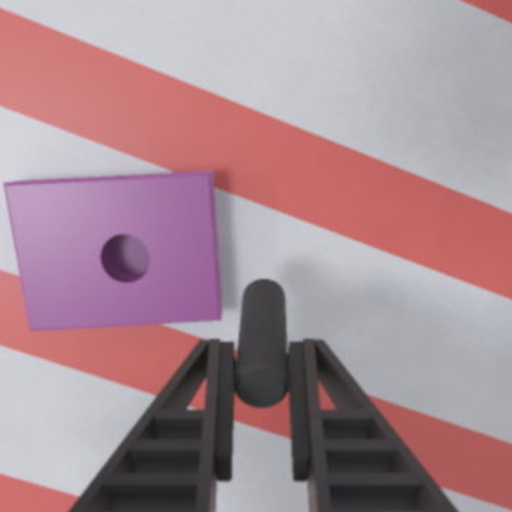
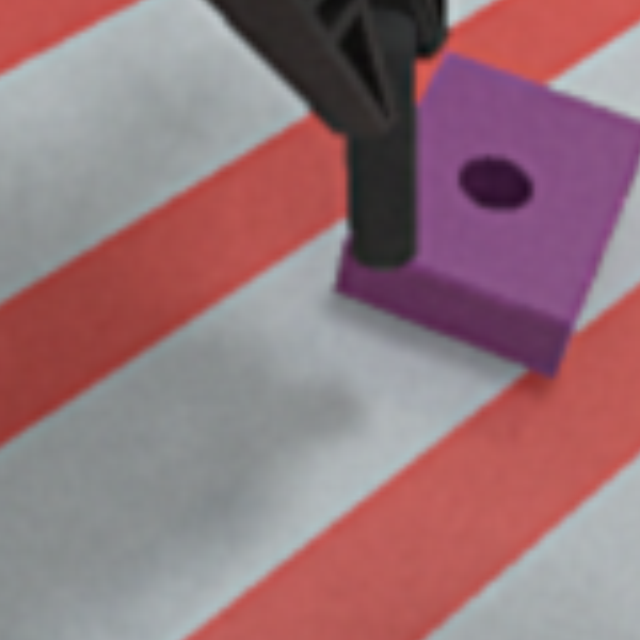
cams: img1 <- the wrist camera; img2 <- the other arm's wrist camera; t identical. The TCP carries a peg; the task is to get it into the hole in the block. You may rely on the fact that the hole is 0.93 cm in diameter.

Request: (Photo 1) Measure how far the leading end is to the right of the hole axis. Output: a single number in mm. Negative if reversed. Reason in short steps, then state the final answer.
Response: Leading end at [264, 296], hole at [125, 258]
Gap along the axis ≈ 9.3 mm
Pushed straight in, it lands at [261, 286]
Its miss has a component of 135.8 px right
Scale that way ≈ 5.25 px/mm
Offset = 135.8 / 5.25 = 25.9 mm
Answer: 25.9
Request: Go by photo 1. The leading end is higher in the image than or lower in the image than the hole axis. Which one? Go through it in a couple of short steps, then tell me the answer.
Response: Leading end at [264, 296], hole at [125, 258]
Gap along the axis ≈ 9.3 mm
Pushed straight in, it lands at [261, 286]
Its miss has a component of 28.1 px toward the bottom of the picture
Scale that way ≈ 5.21 px/mm
Offset = 28.1 / 5.21 = 5.4 mm
Answer: lower
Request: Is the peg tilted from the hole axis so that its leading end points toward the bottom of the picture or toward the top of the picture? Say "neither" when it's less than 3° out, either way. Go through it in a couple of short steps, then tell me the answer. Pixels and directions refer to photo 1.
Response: Leading end at [264, 296]
30 mm back along its center line: [261, 388]
If it were straight, that would be at [273, 345]
The difference has a component of 44.3 px toward the bottom of the picture
At about 6.93 px/mm, that's 44.3 / 6.93 = 6.4 mm
Its tail end leans asin(6.4 / 30) = 12° that way, so its leading end points toward the top of the picture
Answer: up
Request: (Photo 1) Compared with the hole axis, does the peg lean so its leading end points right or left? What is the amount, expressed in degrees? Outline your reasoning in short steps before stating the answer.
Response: Leading end at [264, 296]
30 mm back along its center line: [261, 388]
If it were straight, that would be at [273, 345]
The difference has a component of 12.2 px left
At about 7.35 px/mm, that's 12.2 / 7.35 = 1.7 mm
Its tail end leans asin(1.7 / 30) = 3° that way, so its leading end points right
Answer: 3° right
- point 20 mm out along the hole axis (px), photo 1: [104, 279]
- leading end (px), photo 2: [384, 252]
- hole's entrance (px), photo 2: [495, 183]
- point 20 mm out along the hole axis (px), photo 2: [529, 63]
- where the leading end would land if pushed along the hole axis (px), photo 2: [371, 306]
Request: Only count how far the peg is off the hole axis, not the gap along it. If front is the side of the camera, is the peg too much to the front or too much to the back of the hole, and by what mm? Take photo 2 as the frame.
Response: Too much to the front, 24.3 mm.
